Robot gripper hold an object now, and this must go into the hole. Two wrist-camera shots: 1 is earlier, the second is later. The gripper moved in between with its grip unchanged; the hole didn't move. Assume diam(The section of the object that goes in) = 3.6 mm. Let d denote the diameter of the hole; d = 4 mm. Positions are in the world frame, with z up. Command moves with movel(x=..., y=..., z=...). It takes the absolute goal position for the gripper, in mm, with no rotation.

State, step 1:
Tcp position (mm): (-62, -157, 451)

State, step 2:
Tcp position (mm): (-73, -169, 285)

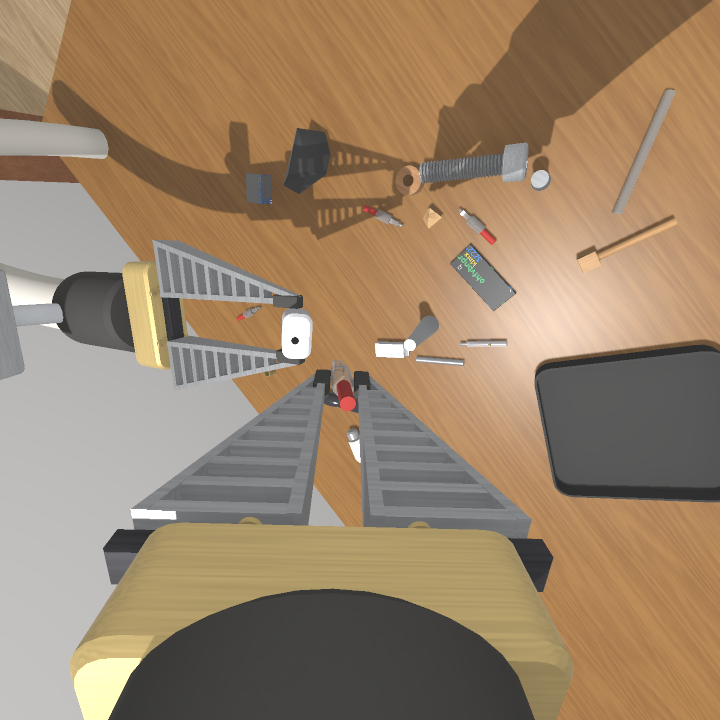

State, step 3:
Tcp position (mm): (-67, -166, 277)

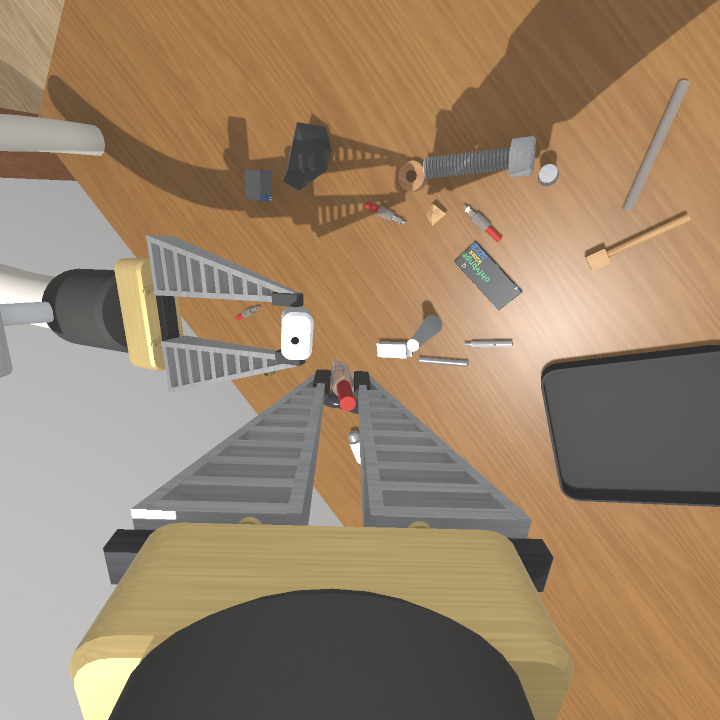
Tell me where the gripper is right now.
(-67, -166, 277)
